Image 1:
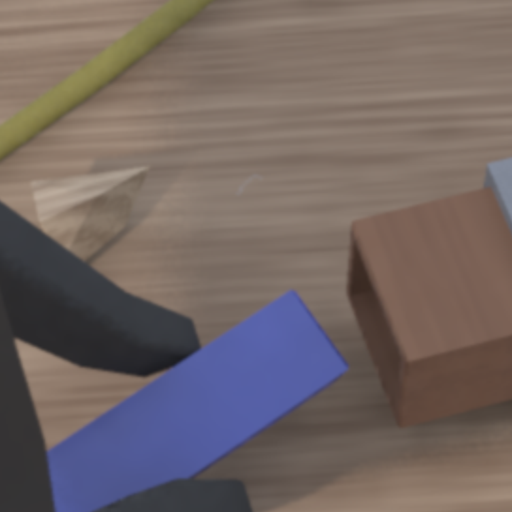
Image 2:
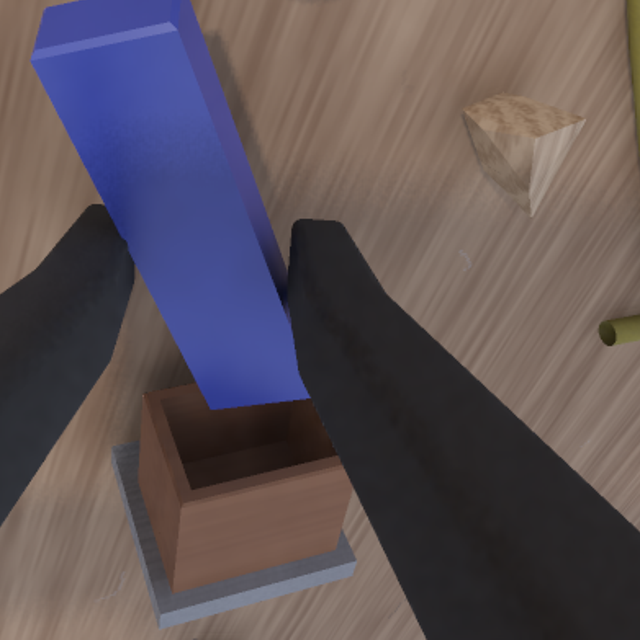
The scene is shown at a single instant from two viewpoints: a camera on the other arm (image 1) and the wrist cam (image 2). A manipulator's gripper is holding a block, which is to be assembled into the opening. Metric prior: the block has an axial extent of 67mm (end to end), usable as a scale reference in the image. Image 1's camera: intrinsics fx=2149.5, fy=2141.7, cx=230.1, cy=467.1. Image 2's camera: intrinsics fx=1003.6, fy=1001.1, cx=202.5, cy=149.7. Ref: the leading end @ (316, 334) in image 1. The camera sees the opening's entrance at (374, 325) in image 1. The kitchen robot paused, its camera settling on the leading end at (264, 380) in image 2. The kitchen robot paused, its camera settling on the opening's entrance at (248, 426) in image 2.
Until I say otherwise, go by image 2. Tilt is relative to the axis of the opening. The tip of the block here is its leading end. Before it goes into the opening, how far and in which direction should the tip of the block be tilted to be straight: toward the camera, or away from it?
9° toward the camera

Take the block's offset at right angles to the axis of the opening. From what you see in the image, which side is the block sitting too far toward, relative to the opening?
The right

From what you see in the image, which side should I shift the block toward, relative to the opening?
The left

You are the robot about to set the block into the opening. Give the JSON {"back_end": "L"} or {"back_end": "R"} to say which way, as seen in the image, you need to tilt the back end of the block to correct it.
{"back_end": "R"}

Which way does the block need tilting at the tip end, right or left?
Left

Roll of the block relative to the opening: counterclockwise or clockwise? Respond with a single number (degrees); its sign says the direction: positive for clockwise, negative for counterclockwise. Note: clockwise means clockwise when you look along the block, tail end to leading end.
21

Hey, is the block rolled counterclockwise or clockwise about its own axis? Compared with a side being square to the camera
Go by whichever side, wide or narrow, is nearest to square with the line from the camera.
clockwise

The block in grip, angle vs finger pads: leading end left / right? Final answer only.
right

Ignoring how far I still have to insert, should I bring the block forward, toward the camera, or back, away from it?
I should bring it forward.
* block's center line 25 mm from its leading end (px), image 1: (189, 419)
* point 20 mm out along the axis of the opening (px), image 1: (252, 357)
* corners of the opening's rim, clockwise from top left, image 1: (353, 239), (400, 358), (394, 411), (349, 296)
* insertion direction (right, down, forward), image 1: [0.96, -0.25, 0.13]
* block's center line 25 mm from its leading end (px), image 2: (217, 273)
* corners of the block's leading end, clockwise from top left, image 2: (218, 365), (311, 353), (313, 396), (216, 407)
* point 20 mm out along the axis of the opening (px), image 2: (263, 335)
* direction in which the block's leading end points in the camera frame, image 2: [0.28, 0.70, 0.66]
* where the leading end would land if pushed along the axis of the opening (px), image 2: (257, 419)
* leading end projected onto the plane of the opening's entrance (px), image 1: (370, 320)

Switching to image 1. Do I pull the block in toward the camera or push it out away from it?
Pull it in toward the camera, 2 mm.

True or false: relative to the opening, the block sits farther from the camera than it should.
True

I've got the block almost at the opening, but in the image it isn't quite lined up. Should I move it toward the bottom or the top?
bottom

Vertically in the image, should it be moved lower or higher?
Lower
